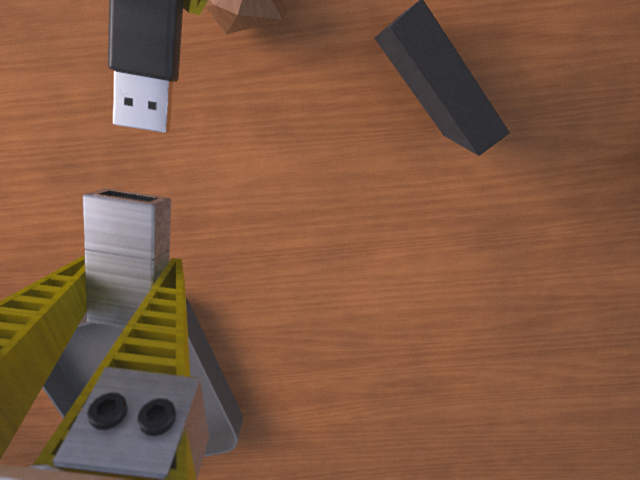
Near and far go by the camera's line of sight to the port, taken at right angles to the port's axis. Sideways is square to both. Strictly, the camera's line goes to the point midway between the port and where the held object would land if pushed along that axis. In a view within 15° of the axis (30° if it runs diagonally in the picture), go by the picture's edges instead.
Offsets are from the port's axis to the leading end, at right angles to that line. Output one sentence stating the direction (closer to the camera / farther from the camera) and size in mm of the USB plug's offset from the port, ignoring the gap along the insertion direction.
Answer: The USB plug is 6.0 mm farther from the camera.
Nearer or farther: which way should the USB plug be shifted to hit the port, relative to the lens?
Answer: Nearer
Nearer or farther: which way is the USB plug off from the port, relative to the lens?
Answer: Farther
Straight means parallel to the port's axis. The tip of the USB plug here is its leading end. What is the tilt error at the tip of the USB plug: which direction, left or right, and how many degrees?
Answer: Left, 2°
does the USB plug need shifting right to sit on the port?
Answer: no
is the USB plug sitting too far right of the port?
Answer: yes
